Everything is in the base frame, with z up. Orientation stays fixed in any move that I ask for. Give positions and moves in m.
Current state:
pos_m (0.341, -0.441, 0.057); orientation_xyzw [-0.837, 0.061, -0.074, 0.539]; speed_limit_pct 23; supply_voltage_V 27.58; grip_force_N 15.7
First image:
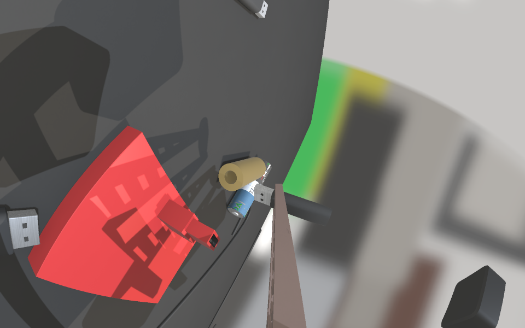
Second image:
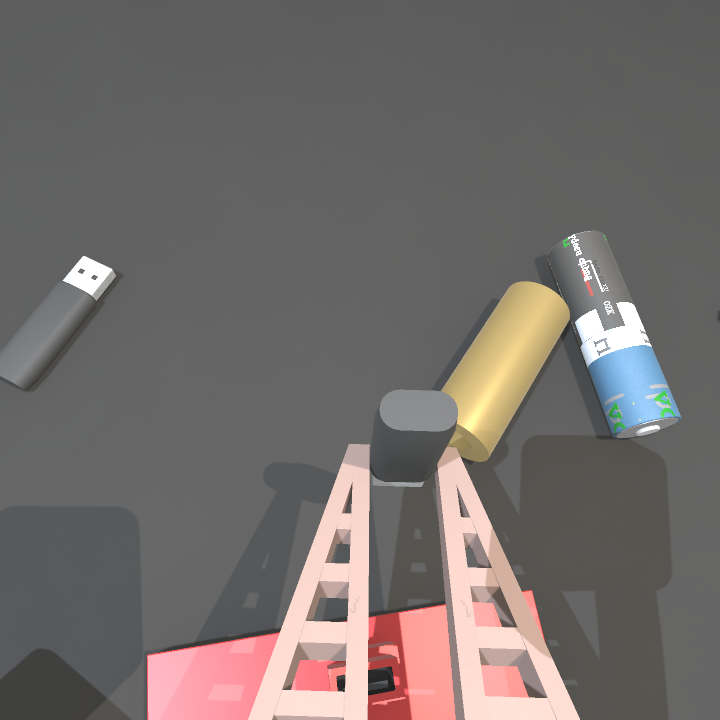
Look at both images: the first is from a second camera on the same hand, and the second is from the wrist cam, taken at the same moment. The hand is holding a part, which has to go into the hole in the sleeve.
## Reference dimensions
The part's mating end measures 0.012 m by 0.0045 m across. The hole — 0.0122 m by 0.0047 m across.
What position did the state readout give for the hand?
(0.341, -0.441, 0.057)

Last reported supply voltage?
27.58 V
